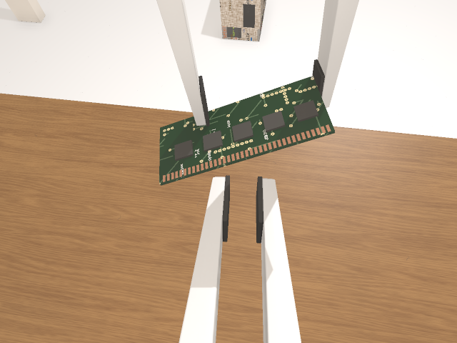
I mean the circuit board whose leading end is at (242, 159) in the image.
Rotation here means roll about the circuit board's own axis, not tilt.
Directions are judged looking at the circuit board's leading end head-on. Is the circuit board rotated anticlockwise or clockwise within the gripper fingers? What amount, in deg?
anticlockwise, 14°
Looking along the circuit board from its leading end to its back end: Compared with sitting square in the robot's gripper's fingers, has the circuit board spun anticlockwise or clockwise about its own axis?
anticlockwise
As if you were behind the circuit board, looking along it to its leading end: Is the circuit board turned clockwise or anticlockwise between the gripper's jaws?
clockwise
